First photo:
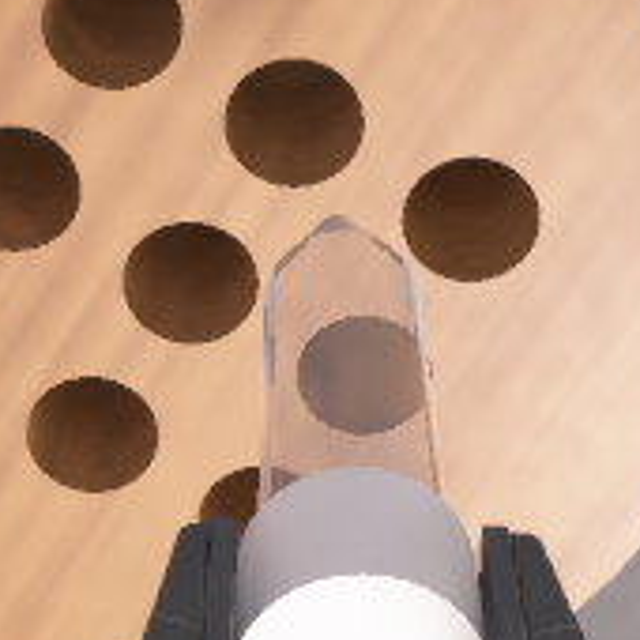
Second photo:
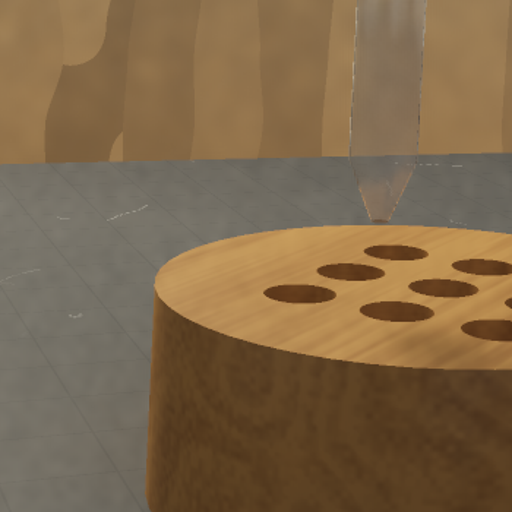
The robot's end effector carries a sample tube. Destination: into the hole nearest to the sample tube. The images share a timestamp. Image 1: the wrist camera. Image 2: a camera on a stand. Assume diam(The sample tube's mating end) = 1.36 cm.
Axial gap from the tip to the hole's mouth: 17.2 mm
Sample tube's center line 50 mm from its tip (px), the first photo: [358, 620]
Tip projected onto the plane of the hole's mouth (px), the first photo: [333, 146]
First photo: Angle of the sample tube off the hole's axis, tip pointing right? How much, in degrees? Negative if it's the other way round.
0.0
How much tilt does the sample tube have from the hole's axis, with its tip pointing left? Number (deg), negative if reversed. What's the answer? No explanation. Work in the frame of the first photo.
0.0
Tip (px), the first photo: [338, 230]
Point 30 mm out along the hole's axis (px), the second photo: [405, 160]
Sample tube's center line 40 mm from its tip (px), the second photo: [390, 19]
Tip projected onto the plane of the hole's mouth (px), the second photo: [374, 307]
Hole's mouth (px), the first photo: [294, 123]
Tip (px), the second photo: [379, 221]
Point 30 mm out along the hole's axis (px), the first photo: [294, 278]
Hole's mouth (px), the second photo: [396, 311]
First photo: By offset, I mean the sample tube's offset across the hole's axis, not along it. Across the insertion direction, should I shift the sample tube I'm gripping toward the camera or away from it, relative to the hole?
I should shift it toward the camera.
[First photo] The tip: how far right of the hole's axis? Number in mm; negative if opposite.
4.1
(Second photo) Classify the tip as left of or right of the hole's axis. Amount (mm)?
Left, 4.4 mm
